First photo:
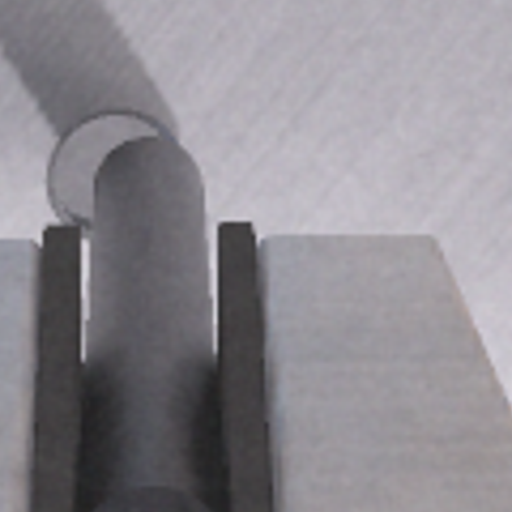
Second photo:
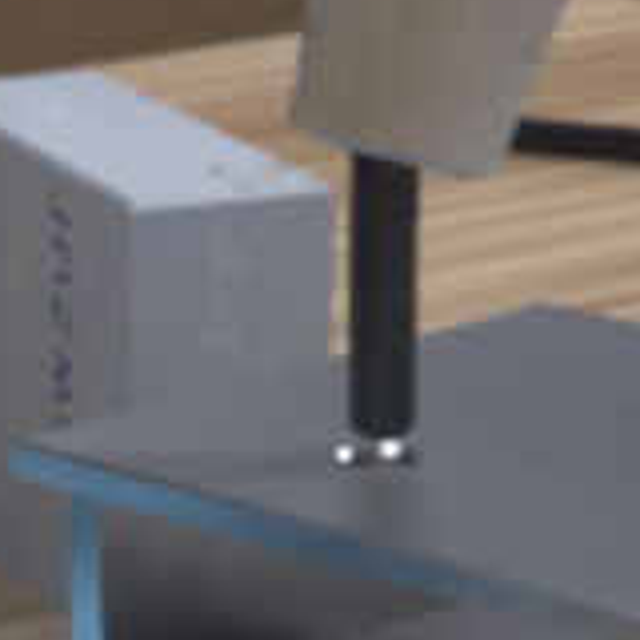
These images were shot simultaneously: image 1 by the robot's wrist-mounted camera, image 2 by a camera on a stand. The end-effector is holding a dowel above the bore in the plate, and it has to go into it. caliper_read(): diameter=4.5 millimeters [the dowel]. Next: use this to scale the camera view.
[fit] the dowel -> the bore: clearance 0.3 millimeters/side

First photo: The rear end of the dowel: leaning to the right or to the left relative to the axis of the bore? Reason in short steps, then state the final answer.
Tip at [148, 187]
30 mm back along its center line: [151, 454]
If it were straight, that would be at [333, 442]
The difference has a component of 178.0 px to the left
At about 31.66 px/mm, that's 178.0 / 31.66 = 5.6 mm
Its rear end leans asin(5.6 / 30) = 11° that way, so its tip points to the right
Final answer: left
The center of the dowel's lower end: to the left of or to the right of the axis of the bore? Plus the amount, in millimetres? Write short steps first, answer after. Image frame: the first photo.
Tip at [148, 187], bore at [116, 177]
Gap along the axis ≈ 1.6 mm
Pushed straight in, it lands at [141, 176]
Its miss has a component of 25.1 px to the right
Scale that way ≈ 24.09 px/mm
Offset = 25.1 / 24.09 = 1.0 mm
Final answer: right, 1.0 mm
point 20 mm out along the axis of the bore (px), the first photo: [220, 328]
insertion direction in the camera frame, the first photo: [-0.18, -0.21, 0.96]
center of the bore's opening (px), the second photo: [380, 456]
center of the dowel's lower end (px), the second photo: [381, 428]
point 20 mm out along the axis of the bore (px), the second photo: [384, 150]
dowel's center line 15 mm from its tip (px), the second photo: [384, 214]
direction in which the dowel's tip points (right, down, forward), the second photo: [0.05, 0.83, 0.55]
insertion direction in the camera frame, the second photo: [0.03, 0.92, 0.38]
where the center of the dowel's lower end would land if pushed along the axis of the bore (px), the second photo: [381, 452]
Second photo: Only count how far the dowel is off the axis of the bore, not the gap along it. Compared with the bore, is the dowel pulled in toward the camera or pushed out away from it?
Pushed out
